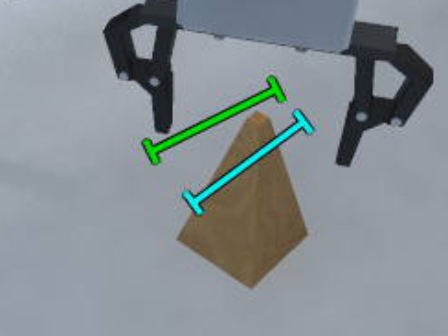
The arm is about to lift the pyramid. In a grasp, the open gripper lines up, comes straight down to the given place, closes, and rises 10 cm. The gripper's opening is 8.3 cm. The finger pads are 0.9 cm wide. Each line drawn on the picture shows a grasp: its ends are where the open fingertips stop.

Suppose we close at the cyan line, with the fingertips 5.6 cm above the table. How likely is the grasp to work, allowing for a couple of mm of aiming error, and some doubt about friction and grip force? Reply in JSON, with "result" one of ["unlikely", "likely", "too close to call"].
{"result": "likely"}
